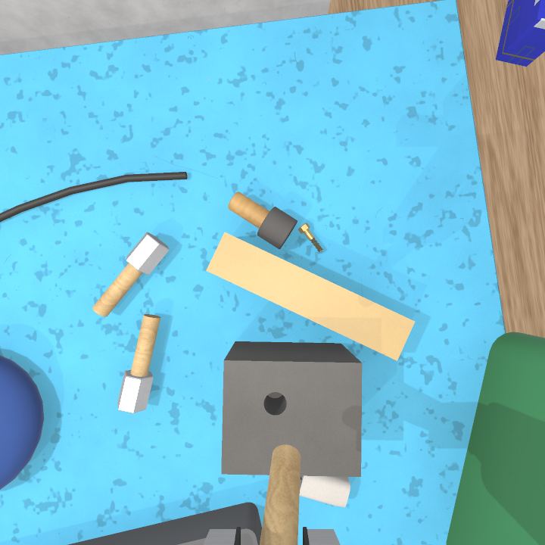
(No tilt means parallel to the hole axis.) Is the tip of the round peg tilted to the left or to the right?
The tip is tilted to the right.
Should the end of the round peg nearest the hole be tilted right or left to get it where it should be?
left
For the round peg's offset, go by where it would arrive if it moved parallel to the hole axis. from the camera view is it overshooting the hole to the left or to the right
to the right
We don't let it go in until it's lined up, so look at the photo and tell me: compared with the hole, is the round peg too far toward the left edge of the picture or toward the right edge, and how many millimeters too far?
Toward the right edge, 3 mm
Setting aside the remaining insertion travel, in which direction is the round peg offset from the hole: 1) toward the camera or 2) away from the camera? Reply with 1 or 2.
2
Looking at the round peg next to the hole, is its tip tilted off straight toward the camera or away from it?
Its tip is tilted off toward the camera.
